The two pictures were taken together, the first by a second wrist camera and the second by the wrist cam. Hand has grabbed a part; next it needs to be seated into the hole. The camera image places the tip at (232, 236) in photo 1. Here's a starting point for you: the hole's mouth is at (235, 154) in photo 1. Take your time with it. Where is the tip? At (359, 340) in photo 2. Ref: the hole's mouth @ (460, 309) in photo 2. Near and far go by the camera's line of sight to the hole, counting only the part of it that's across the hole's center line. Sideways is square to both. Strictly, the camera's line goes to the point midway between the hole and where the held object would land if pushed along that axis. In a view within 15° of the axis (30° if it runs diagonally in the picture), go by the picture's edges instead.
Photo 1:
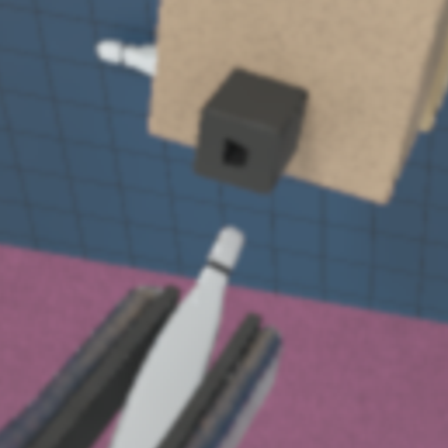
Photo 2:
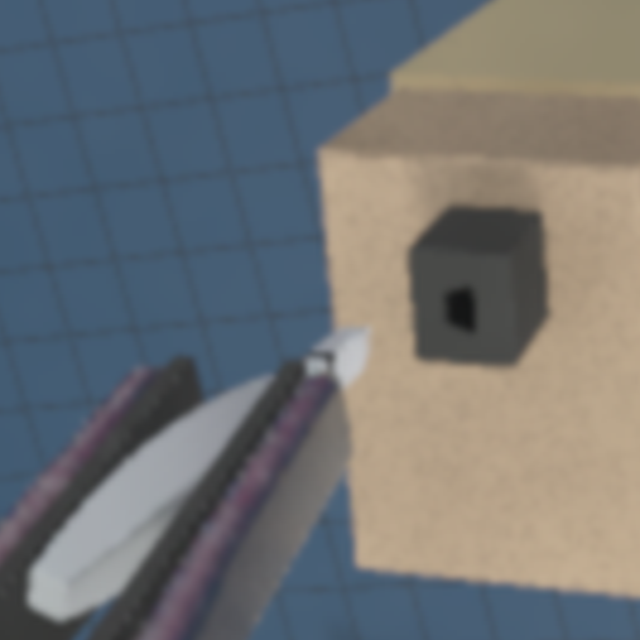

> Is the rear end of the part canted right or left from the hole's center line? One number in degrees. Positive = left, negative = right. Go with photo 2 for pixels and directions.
7
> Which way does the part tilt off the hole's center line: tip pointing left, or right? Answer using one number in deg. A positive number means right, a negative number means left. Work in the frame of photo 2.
7
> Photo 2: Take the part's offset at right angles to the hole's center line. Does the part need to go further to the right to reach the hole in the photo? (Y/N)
Y
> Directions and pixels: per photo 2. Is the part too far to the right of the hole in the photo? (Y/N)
N
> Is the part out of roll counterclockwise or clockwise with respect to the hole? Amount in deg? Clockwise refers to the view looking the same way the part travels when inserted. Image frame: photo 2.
Can't tell exactly from this view: probably between 26° clockwise and 2° counterclockwise. I'd look again from closer, or from another side.
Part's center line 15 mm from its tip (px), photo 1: (186, 343)
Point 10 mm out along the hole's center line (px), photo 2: (413, 366)
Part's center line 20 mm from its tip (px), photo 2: (198, 471)
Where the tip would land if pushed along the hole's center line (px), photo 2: (412, 282)
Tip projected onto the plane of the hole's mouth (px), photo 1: (268, 178)
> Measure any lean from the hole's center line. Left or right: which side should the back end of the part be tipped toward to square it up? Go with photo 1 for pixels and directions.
Left
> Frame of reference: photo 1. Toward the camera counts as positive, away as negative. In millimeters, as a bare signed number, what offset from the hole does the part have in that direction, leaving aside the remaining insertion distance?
-1
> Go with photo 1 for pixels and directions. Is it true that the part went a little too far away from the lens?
Yes
